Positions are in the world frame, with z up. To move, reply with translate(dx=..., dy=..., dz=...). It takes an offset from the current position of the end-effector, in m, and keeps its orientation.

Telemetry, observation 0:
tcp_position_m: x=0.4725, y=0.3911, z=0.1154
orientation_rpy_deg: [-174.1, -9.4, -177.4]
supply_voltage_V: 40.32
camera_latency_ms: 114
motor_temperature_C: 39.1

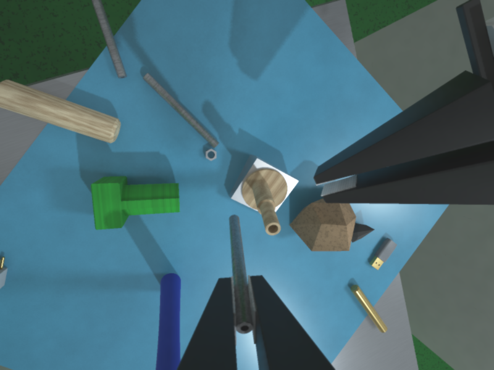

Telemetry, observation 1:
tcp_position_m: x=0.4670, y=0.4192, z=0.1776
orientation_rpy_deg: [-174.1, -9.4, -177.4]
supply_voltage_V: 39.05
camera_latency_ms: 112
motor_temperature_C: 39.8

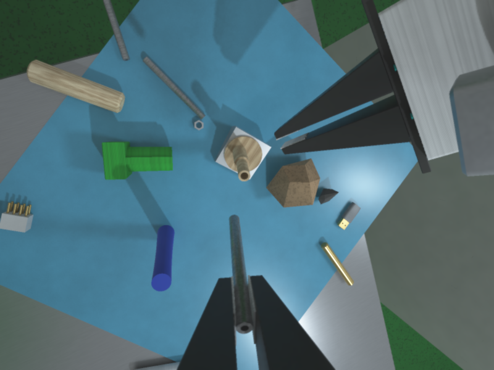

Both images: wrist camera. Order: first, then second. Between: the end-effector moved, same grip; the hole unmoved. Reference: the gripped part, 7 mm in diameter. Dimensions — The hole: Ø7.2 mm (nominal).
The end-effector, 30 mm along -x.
translate(dx=-0.0300, dy=0.0000, dz=0.0000)
